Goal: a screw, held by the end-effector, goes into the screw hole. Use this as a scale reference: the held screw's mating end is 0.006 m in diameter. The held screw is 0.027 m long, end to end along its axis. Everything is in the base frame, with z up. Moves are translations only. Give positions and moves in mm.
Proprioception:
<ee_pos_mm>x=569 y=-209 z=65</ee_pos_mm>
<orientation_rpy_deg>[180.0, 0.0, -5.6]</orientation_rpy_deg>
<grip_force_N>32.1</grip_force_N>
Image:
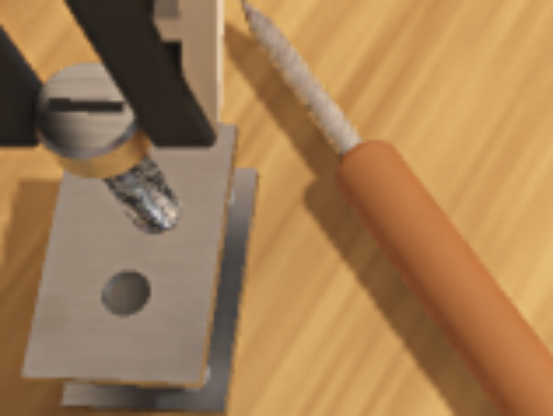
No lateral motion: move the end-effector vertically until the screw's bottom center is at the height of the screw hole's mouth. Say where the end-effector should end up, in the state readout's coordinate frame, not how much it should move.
x=569 y=-209 z=39
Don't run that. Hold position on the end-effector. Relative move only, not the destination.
x=0 y=0 z=0
